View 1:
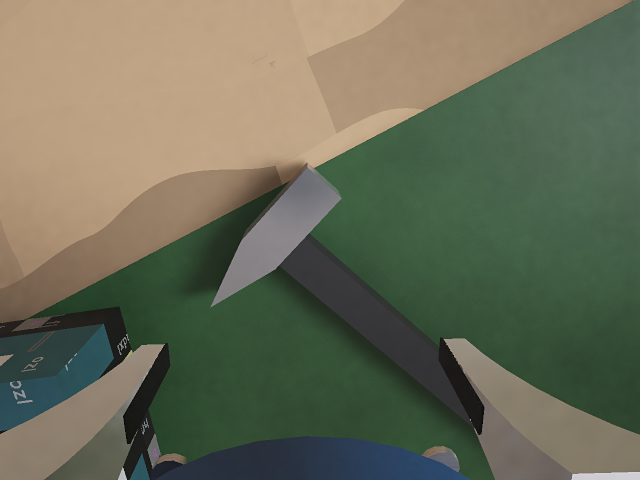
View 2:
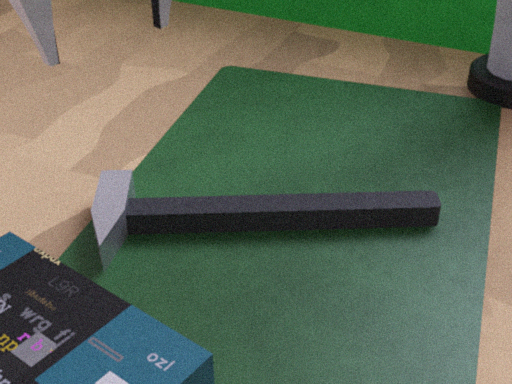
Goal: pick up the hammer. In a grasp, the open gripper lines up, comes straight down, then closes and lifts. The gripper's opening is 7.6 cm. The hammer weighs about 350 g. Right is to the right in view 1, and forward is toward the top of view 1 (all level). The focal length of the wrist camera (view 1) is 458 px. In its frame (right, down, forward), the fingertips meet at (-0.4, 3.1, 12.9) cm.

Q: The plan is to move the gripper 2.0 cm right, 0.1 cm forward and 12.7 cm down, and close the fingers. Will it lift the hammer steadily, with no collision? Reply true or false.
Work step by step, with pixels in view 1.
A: Open fingertips: (271, 231) and (409, 229)
Their height above the table: 1.0 cm
Way in: a finger hits the hammer at (269, 230).
Answer: false
